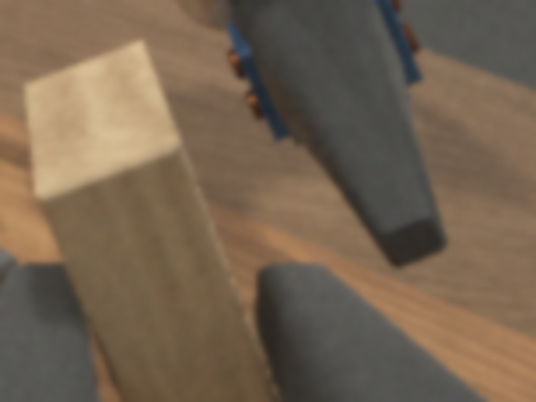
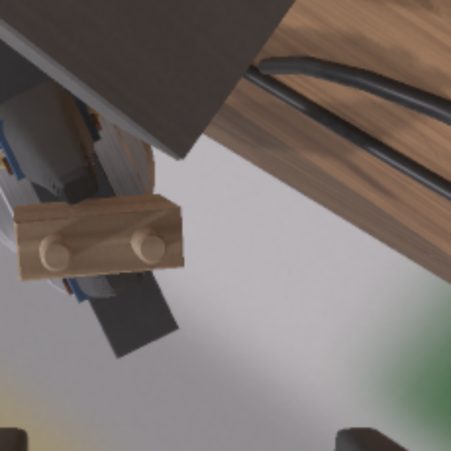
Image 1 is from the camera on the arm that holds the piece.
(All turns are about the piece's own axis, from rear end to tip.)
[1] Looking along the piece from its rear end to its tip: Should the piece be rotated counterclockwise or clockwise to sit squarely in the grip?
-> clockwise
